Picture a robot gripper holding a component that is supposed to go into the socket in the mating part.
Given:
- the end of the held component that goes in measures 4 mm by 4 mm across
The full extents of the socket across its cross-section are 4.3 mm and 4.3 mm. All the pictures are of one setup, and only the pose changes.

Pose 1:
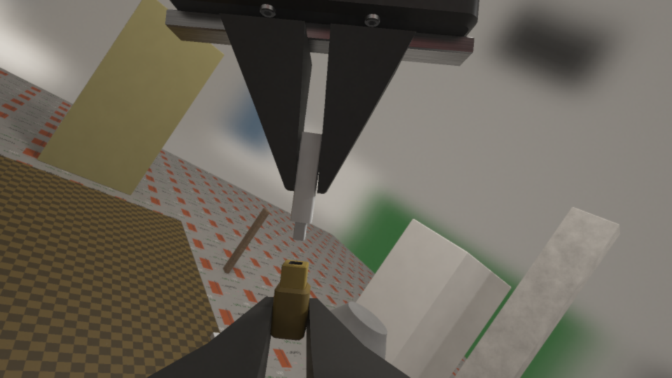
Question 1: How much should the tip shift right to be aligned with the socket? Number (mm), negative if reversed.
-0.2
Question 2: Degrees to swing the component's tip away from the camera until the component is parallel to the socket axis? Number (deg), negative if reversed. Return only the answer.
-1
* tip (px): [298, 239]
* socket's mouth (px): [295, 262]
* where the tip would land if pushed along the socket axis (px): [296, 261]
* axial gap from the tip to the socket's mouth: 7.7 mm

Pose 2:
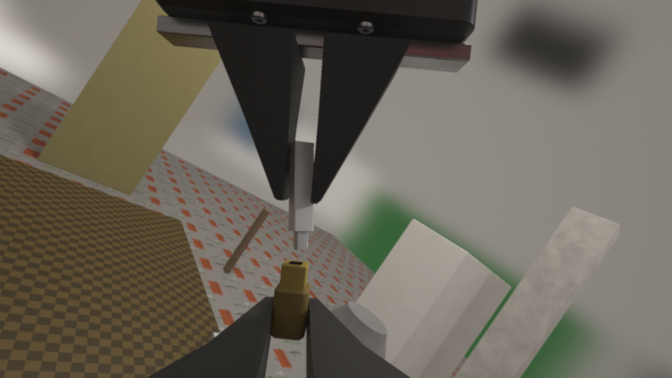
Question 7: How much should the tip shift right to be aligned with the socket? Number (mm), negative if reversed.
-1.1
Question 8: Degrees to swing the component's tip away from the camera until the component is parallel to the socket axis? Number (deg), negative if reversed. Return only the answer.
7
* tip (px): [300, 249]
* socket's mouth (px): [295, 262]
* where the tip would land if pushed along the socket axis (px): [299, 263]
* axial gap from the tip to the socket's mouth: 4.7 mm

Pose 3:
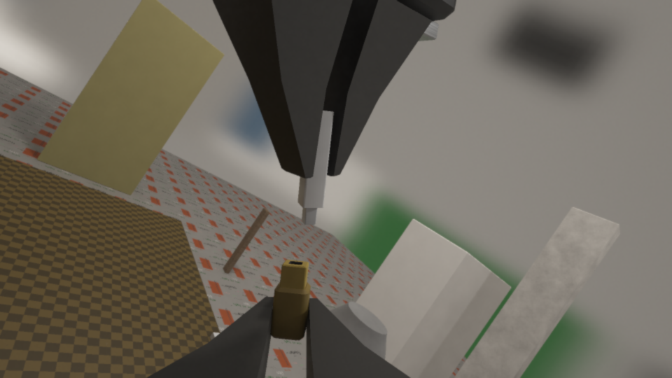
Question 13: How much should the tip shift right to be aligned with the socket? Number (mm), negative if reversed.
-2.8
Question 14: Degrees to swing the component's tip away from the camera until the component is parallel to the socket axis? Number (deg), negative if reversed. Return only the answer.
-15
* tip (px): [308, 222]
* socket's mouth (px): [295, 262]
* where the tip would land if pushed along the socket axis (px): [304, 265]
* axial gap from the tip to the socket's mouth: 14.3 mm

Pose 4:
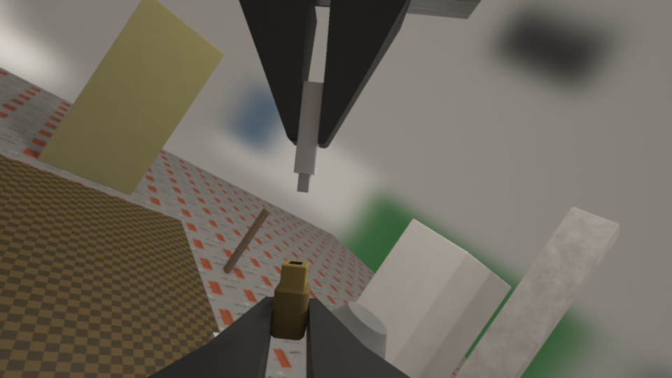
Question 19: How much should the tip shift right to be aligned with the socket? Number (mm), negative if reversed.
0.0
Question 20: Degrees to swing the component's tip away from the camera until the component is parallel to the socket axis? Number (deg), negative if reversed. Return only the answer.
0
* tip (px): [303, 192]
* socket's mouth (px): [295, 262]
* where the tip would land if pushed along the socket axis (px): [295, 262]
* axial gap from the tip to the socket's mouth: 24.3 mm

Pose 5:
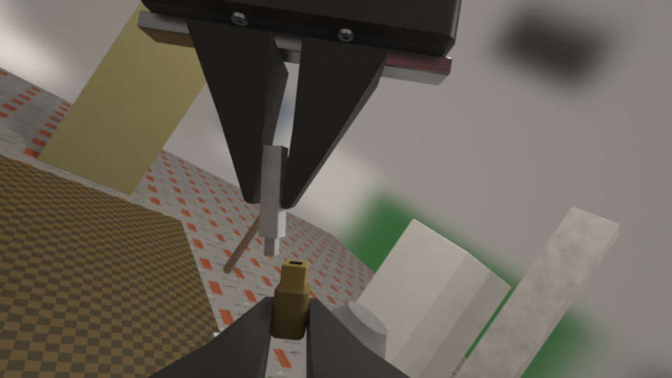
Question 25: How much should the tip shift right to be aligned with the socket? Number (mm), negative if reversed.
8.5
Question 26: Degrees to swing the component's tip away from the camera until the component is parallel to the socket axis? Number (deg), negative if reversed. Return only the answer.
1
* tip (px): [271, 254]
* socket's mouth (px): [295, 262]
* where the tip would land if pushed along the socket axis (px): [270, 260]
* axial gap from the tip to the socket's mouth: 1.9 mm

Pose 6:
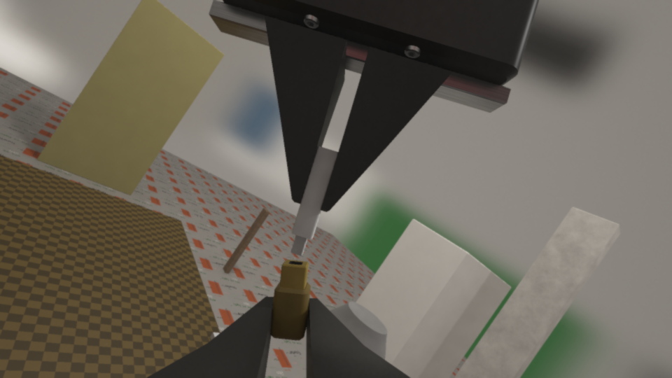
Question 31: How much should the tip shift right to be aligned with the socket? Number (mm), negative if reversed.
0.0
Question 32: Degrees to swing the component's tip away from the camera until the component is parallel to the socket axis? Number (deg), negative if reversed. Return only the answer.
0
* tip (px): [296, 253]
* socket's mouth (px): [295, 262]
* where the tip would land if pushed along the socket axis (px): [295, 263]
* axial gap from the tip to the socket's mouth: 3.3 mm

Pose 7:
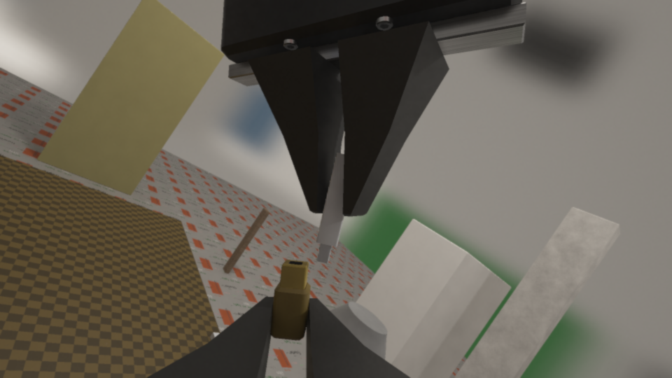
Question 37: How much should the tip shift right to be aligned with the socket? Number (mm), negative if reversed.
-8.9
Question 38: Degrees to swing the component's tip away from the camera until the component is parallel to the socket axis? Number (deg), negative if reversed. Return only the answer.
-1
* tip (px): [322, 261]
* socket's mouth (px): [295, 262]
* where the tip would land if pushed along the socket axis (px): [321, 265]
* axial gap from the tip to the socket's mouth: 1.5 mm

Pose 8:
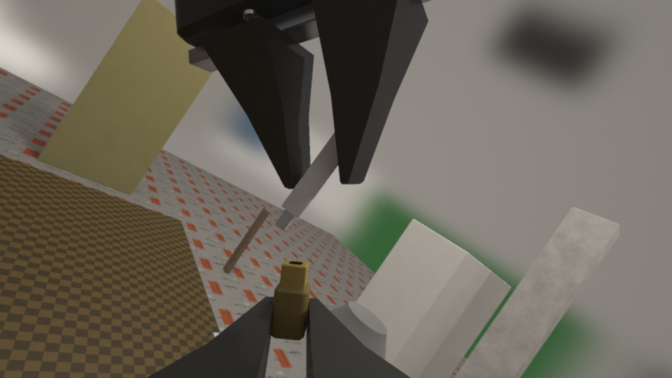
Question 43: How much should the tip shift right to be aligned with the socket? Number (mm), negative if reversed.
6.5
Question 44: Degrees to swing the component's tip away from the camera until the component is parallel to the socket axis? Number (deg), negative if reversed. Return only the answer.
-5
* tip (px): [280, 227]
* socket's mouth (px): [295, 262]
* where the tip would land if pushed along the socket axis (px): [276, 262]
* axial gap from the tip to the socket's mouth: 12.0 mm
